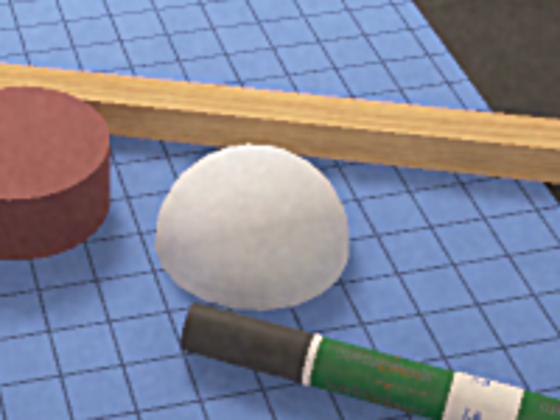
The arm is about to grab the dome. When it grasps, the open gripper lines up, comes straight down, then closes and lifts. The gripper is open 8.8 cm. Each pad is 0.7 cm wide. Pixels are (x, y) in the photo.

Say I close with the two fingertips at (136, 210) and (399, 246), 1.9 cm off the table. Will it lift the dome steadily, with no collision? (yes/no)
no
